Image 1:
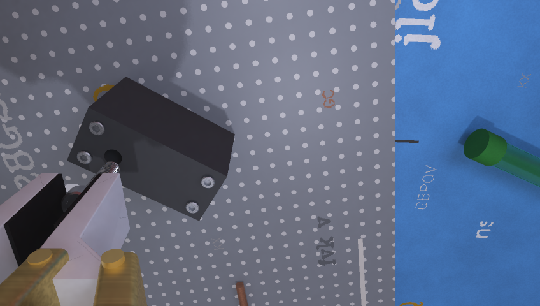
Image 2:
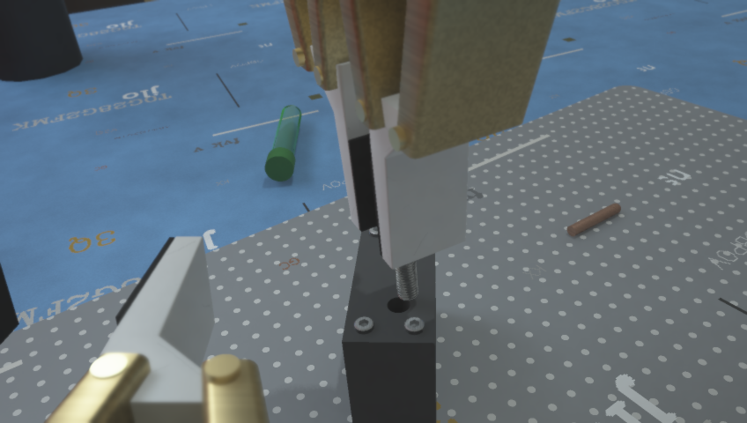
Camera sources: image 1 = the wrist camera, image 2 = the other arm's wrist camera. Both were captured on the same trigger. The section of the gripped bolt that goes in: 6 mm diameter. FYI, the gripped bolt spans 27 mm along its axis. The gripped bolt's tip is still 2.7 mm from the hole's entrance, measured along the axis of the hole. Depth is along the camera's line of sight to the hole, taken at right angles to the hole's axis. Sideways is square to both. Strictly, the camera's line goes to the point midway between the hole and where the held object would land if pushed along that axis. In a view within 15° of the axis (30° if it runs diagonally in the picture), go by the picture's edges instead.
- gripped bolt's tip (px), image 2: (407, 294)
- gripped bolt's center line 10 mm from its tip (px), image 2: (405, 266)

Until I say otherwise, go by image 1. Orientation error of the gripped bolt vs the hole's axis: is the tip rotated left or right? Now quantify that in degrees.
right, 2°

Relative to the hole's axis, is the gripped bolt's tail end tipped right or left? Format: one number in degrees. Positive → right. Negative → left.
-2
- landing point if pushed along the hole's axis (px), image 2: (408, 301)
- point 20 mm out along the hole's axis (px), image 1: (91, 185)
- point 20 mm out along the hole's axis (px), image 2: (395, 248)
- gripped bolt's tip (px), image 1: (112, 168)
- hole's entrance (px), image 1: (113, 157)
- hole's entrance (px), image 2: (398, 304)
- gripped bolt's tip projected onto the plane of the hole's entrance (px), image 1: (114, 164)

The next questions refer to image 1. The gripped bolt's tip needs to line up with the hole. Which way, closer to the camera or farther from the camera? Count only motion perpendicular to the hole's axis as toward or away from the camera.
closer

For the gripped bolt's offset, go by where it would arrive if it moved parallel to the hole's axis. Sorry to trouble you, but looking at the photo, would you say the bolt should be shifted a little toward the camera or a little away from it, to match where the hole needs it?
toward
